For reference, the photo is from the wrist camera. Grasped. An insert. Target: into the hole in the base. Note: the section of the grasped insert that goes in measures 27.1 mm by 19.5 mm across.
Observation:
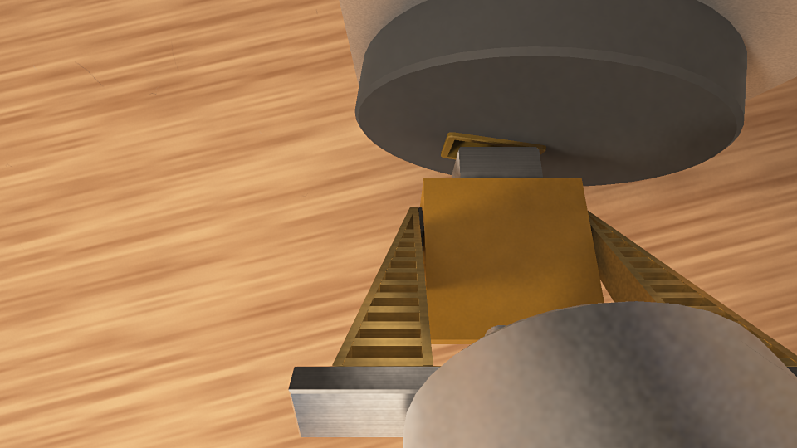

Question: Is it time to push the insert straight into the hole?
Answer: Not yet. Tilt the insert's tail end 11° to the left and 13° further from the camera, pivoting on its leading end. Move the insert 1.5 mm to the left and 6.7 mm further from the camera. Then slide it straight in.
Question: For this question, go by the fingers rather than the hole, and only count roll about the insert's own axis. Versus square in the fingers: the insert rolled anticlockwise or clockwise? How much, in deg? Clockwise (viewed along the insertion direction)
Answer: 0°
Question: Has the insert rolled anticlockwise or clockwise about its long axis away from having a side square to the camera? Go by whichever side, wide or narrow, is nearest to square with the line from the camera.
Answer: Clockwise
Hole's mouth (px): x=488, y=154
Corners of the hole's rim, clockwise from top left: x=454, y=139, x=537, y=151, x=518, y=167, x=447, y=156
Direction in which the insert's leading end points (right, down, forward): [0.00, -0.94, 0.35]
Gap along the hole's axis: 4.3 mm
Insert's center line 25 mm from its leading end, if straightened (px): x=483, y=228
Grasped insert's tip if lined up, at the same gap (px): x=487, y=165
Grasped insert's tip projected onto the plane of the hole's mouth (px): x=493, y=149
